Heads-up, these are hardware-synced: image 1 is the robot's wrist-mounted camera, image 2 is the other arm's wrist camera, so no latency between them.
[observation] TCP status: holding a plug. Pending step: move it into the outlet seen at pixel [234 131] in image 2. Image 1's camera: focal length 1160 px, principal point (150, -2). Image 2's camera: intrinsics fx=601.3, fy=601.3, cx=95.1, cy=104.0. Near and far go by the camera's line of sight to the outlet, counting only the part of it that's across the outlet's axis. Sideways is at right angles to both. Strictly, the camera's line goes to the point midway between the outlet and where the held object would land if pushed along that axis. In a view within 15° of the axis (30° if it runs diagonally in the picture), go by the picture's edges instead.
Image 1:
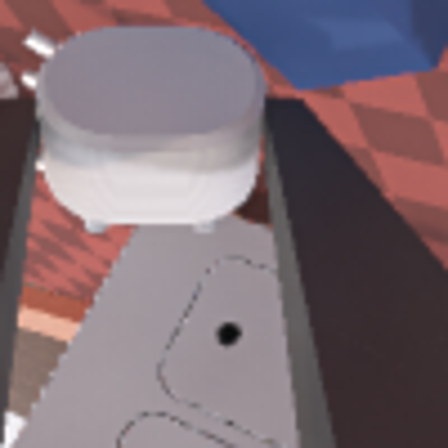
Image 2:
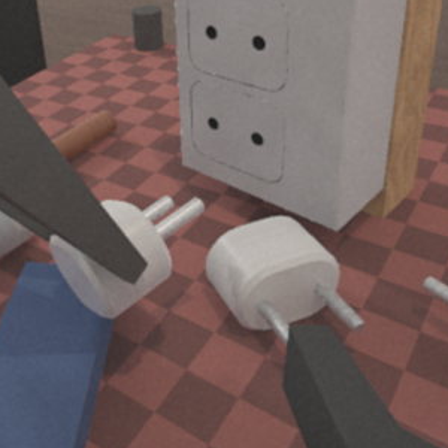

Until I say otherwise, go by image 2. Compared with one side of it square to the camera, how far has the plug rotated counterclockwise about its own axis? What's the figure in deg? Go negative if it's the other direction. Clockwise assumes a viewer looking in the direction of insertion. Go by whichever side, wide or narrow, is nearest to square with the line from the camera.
-17
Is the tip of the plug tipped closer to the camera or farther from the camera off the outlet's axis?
closer
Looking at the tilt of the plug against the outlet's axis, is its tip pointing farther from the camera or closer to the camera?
closer
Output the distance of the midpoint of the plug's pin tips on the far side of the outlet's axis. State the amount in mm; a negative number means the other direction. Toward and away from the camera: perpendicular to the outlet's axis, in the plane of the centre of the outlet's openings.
-10.6
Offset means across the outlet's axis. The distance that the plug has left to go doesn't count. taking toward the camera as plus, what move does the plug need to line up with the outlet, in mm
-10.6 mm
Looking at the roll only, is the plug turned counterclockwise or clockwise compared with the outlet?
counterclockwise
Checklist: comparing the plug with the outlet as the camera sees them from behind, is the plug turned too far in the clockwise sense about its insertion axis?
No
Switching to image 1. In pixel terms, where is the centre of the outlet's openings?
(270, 352)
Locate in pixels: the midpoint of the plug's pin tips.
(150, 224)
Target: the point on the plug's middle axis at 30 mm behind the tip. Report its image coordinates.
(150, 118)
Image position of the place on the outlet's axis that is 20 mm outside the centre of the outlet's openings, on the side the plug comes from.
(252, 311)
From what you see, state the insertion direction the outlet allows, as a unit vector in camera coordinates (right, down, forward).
[0.25, 0.61, 0.75]
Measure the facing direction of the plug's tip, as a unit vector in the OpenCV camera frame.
[0.00, 0.70, 0.72]
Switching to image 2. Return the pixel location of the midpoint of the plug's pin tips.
(184, 202)
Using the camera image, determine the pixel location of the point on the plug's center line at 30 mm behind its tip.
(104, 259)
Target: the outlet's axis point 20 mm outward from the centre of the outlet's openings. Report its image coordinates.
(198, 153)
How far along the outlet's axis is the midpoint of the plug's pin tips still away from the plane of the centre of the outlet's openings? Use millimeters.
44.6 mm
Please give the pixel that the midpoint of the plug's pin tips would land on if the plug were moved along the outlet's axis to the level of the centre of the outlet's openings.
(270, 142)
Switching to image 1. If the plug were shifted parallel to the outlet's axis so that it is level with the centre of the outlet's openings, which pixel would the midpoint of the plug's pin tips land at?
(205, 326)
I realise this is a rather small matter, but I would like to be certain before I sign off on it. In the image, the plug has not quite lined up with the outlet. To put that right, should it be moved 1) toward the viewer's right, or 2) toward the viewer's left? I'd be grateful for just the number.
1
